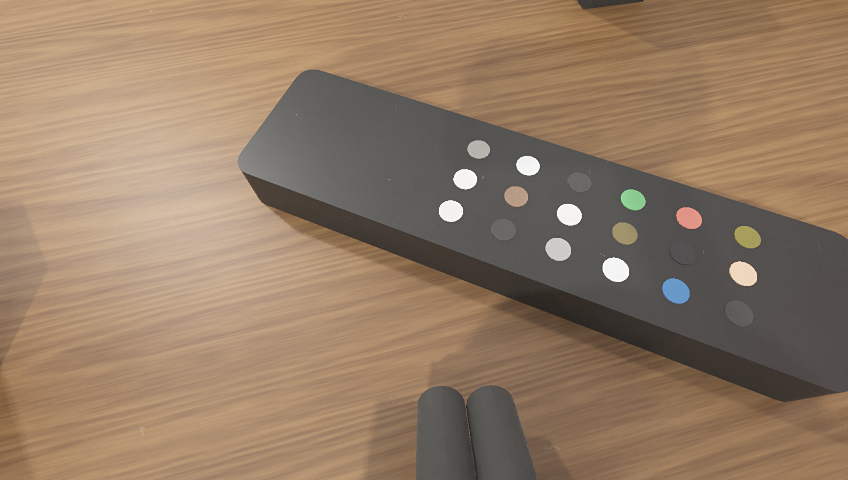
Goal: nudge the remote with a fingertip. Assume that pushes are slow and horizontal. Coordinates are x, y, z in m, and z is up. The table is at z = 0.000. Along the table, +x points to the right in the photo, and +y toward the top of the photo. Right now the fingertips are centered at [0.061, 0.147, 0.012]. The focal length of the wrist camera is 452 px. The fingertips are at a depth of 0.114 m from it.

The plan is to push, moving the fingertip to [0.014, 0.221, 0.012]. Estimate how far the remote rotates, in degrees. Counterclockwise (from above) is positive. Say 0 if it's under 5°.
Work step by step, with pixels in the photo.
The push goes from [465, 405] to [311, 164].
In the photo, it goes mostly up.
The center of mass is at [523, 216].
The push's line passes left of the center of mass.
Pushing up, left of the center of mass, turns it clockwise.
Answer: -11
